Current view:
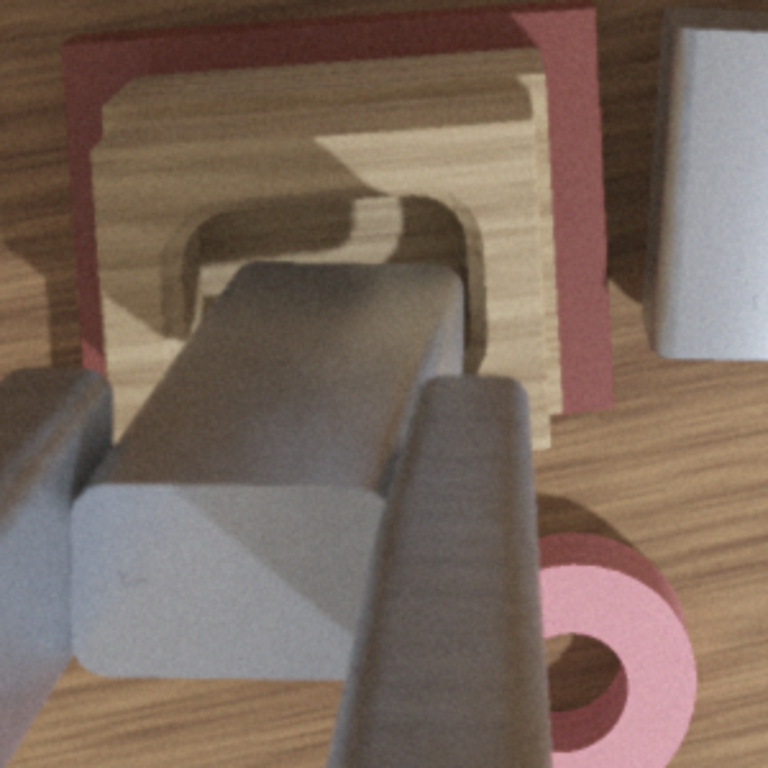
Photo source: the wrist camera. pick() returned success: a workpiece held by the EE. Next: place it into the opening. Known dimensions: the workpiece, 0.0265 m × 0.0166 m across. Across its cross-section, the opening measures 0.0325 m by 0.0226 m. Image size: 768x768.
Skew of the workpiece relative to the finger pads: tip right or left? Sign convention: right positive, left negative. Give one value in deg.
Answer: 0
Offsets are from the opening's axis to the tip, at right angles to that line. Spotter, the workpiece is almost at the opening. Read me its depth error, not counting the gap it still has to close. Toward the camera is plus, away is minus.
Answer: -1.9 mm
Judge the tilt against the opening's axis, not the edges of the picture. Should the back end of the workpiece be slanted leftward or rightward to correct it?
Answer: It should be slanted rightward.
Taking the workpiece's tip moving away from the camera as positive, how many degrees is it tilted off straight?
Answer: -4°
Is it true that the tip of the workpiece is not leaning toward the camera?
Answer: No
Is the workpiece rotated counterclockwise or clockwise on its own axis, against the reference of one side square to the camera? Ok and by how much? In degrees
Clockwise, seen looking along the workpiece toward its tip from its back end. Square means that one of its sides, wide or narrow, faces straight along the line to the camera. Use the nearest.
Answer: 23° counterclockwise
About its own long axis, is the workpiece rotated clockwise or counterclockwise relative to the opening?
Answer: clockwise
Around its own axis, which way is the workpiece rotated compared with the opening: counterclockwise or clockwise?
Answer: clockwise
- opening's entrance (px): [326, 304]
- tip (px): [346, 332]
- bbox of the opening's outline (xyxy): [174, 195, 473, 415]
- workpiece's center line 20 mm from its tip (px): [305, 424]
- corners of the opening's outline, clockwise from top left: [174, 220], [463, 195], [473, 386], [186, 415]
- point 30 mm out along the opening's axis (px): [290, 431]
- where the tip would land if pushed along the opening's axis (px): [348, 326]
